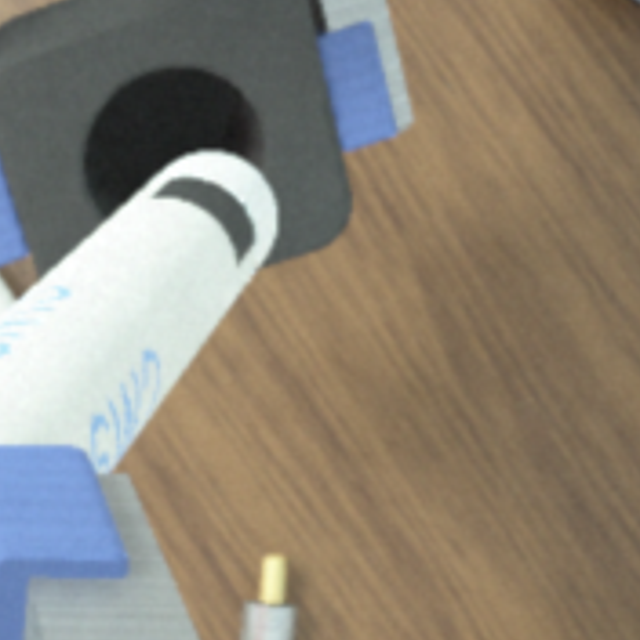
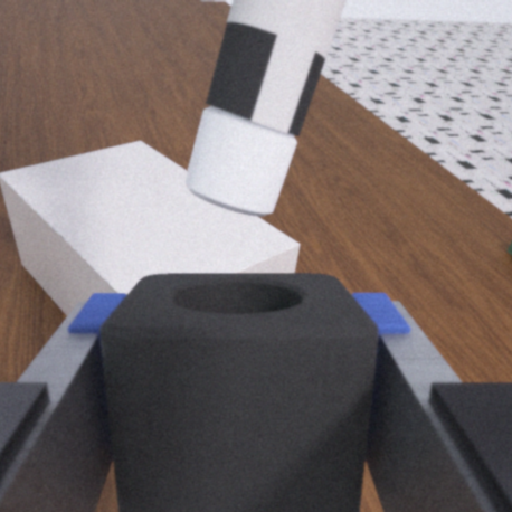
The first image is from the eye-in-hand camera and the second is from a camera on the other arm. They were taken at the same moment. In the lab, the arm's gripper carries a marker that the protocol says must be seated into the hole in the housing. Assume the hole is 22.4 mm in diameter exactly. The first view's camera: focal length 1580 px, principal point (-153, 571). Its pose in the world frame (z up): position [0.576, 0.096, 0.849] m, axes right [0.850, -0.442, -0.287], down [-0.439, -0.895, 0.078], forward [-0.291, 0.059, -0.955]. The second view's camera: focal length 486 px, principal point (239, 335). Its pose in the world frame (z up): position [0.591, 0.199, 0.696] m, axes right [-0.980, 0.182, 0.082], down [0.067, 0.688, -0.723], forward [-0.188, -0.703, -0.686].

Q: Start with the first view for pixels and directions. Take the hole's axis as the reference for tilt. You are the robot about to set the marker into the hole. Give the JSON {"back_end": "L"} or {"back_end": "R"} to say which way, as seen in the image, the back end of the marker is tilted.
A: {"back_end": "L"}

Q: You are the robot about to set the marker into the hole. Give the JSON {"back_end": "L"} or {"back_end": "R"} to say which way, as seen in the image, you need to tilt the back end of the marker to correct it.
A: {"back_end": "R"}

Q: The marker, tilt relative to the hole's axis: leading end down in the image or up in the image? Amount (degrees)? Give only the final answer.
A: Up, 1°

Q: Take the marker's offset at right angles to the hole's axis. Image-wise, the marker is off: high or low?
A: Low

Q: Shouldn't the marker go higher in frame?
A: Yes

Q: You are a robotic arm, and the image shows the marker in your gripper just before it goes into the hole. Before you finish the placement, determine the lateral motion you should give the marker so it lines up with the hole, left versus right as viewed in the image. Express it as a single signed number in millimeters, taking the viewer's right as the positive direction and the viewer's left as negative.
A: -3 mm

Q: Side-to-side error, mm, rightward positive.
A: 3 mm

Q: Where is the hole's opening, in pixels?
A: (174, 159)

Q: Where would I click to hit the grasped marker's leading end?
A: (211, 218)

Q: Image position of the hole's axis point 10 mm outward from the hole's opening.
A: (182, 176)

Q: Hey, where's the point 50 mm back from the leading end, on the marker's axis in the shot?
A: (96, 344)

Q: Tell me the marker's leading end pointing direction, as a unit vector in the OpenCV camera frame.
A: [0.40, -0.42, 0.82]

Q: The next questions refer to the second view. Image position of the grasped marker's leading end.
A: (227, 201)

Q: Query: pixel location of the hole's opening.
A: (237, 293)

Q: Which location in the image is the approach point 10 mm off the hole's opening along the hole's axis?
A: (237, 234)

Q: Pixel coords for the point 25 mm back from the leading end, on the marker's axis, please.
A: (278, 37)

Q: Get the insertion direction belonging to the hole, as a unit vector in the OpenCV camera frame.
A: [0.00, 0.94, 0.34]

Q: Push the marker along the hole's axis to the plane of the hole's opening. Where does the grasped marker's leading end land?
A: (228, 287)

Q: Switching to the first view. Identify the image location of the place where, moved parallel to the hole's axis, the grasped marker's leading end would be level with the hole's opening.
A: (196, 190)
